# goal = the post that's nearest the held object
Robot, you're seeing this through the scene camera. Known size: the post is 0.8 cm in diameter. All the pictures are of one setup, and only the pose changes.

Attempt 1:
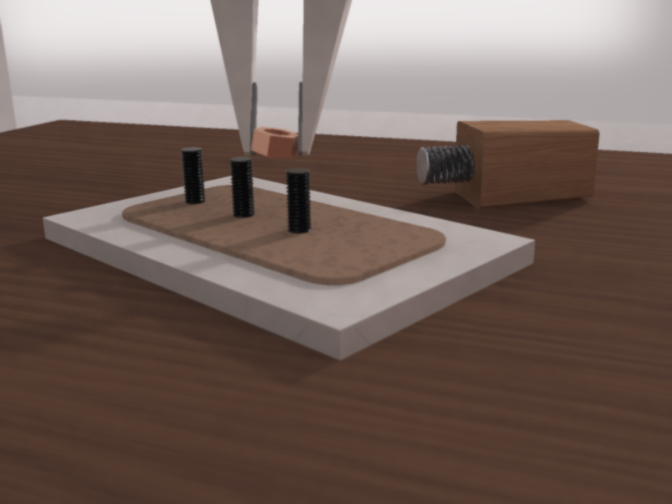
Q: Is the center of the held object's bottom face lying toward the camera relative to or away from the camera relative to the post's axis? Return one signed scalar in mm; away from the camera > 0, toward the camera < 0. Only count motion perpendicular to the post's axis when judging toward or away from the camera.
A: -0.2
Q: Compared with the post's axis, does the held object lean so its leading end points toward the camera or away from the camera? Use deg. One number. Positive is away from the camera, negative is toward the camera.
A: 1.2
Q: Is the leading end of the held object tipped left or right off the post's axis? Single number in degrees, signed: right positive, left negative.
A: -10.4

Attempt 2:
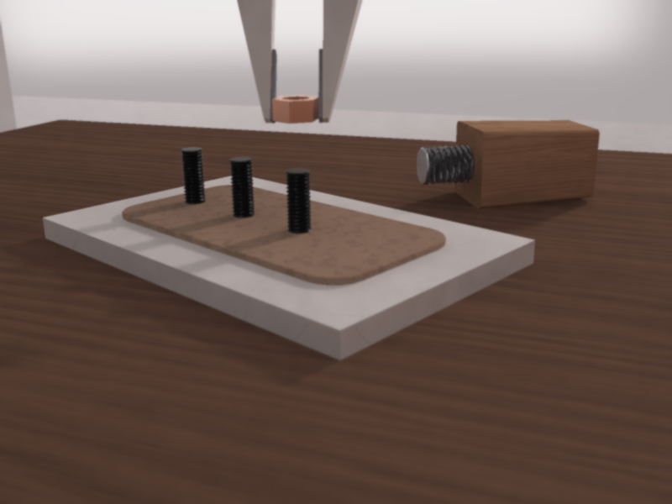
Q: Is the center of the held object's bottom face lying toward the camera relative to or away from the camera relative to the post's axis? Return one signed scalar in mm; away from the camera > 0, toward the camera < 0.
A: 0.0
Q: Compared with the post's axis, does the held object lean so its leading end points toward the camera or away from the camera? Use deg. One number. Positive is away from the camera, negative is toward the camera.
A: 0.0
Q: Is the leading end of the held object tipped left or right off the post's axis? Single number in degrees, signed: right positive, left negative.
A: 0.0

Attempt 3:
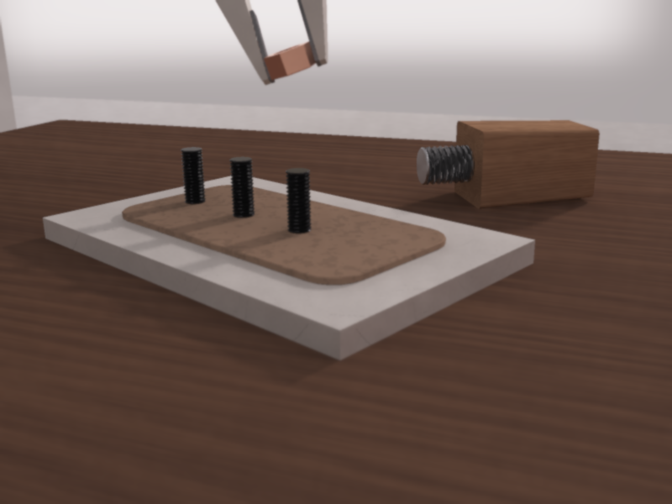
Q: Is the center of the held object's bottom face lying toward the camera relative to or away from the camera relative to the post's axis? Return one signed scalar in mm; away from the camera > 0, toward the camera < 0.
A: -5.0
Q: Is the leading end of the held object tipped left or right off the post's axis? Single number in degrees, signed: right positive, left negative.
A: 18.5

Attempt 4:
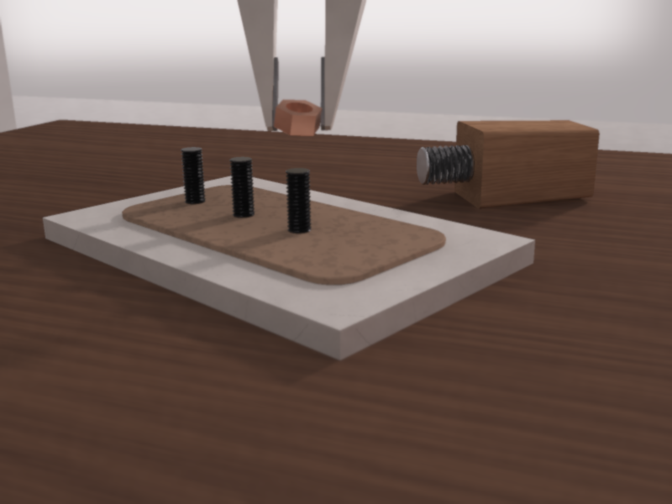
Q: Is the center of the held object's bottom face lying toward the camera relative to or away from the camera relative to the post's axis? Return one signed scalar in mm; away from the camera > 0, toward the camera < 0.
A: 0.1
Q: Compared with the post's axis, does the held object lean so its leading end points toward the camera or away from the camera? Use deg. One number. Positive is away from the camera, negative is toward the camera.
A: 13.1
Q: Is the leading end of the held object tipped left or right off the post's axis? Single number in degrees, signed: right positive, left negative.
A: -8.3

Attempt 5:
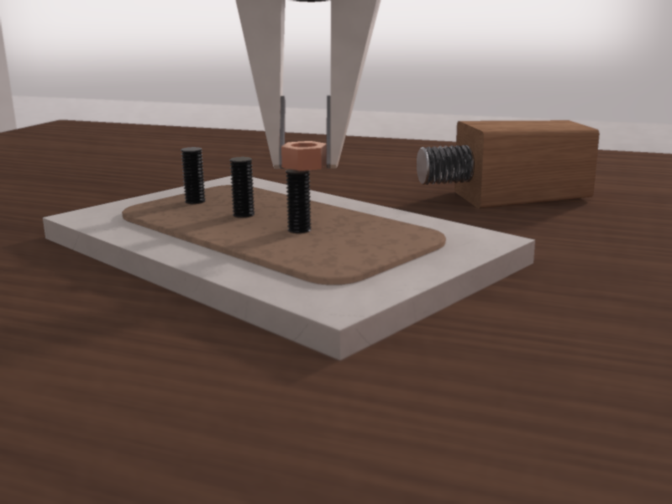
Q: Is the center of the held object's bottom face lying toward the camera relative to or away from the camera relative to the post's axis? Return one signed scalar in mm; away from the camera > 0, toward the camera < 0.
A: 0.3
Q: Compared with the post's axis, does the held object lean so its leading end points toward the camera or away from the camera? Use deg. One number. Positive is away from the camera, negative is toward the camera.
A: -0.4
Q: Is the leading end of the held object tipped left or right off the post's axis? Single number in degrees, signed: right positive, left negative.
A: 0.0

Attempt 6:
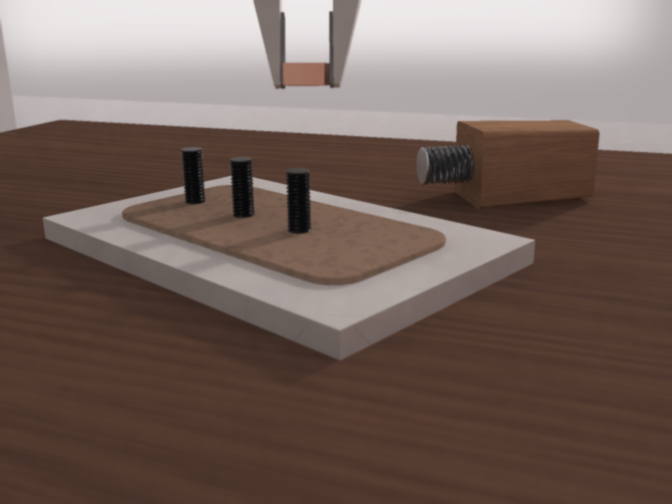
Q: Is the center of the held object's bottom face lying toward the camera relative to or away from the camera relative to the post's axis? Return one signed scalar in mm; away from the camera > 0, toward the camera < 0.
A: -0.4
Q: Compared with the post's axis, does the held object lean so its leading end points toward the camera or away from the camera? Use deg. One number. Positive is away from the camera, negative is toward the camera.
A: -5.8
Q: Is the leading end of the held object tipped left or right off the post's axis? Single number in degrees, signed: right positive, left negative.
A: -0.9
